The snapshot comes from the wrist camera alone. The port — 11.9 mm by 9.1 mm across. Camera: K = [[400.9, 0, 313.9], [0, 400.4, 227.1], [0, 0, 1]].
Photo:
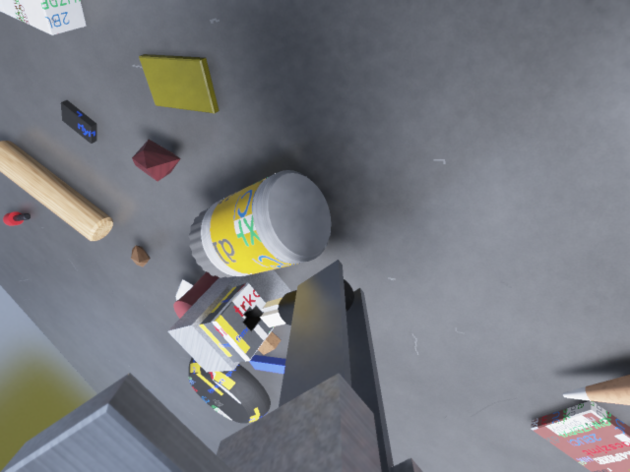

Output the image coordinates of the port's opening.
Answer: (253, 318)

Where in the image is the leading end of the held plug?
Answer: (270, 313)

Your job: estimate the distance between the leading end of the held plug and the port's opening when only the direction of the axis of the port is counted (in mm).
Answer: 16.6 mm

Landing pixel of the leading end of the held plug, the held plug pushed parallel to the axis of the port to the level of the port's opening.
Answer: (252, 317)

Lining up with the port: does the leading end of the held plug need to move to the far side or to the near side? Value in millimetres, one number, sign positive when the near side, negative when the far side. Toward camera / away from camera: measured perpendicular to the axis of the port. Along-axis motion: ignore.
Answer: -0.7

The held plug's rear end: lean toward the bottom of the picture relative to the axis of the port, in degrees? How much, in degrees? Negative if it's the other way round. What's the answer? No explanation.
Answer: -1
